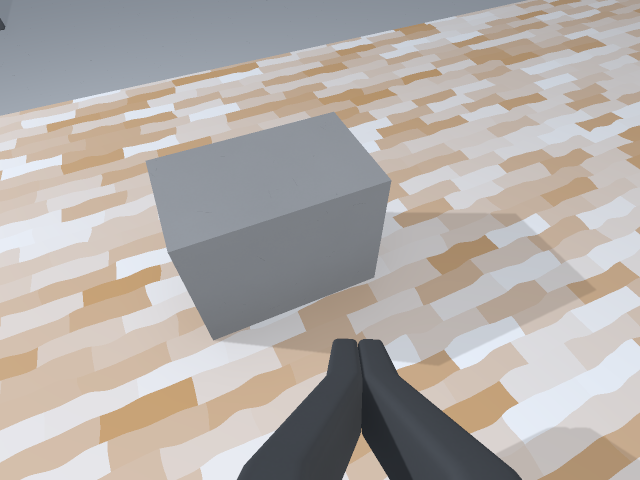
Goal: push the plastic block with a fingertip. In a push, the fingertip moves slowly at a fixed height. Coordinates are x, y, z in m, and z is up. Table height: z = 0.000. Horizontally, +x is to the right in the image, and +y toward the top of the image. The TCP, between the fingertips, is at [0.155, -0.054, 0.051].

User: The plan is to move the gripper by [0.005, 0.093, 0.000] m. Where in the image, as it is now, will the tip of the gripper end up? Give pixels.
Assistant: [355, 181]

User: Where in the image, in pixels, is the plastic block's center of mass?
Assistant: [273, 226]

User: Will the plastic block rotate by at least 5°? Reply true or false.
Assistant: true
